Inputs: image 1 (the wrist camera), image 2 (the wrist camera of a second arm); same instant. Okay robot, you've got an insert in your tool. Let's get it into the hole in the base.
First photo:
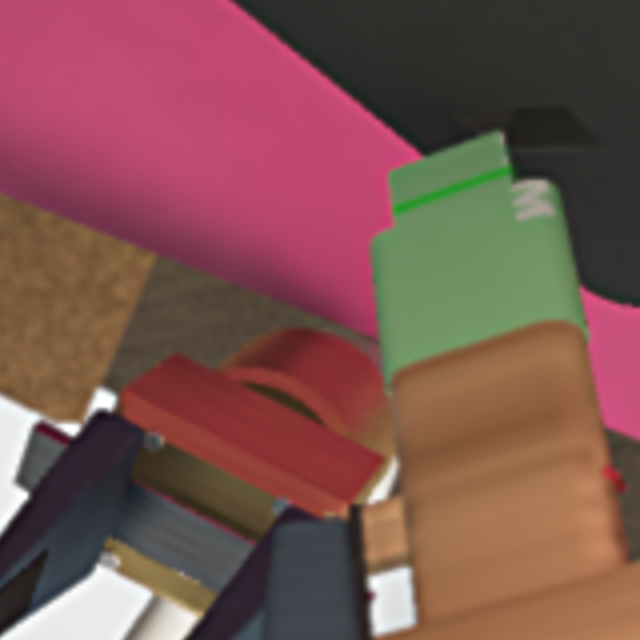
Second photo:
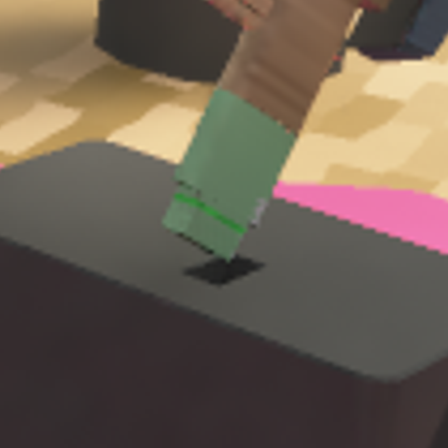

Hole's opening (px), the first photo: (529,130)
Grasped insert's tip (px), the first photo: (454,166)
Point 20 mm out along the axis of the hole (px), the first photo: (442,365)
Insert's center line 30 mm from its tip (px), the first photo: (508,504)
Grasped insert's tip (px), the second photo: (195,243)
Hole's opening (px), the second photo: (223,268)
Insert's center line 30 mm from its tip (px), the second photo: (294,34)
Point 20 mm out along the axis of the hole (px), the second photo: (241,122)
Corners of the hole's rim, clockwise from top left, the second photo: (180,271), (227,251), (265,265), (218,285)
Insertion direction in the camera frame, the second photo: [-0.06, 0.95, 0.30]
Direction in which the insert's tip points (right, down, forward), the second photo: [-0.44, 0.89, -0.09]
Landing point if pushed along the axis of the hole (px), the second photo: (192,273)
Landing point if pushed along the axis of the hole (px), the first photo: (472,121)

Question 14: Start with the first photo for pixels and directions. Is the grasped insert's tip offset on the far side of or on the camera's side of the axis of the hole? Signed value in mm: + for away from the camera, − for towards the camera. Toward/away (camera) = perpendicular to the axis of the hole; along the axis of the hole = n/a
2.3

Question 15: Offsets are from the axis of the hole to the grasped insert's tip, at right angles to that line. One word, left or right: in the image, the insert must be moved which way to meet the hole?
right

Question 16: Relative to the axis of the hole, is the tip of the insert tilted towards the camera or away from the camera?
Away

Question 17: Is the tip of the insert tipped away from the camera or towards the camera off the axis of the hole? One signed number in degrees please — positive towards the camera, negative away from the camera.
-23.2

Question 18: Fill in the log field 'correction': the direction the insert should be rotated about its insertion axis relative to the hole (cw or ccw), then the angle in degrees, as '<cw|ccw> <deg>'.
ccw 15.7

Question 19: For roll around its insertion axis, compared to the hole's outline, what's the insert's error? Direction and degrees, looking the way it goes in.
Clockwise 15.7°

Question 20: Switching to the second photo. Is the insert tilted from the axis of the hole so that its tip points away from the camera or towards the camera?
Towards

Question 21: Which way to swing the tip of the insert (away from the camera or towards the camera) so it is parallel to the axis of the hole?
Away
